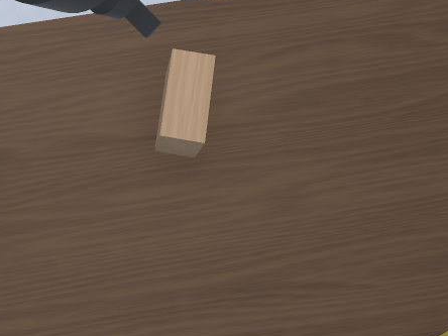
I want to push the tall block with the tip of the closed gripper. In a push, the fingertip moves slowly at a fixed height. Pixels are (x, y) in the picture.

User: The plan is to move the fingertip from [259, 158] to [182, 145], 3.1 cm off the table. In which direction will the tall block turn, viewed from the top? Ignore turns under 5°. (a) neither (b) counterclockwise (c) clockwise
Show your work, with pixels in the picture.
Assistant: In the picture, it goes mostly left.
The center of mass is at [183, 105].
The push's line passes below the center of mass.
Pushing left, below the center of mass, turns it clockwise.
Answer: c
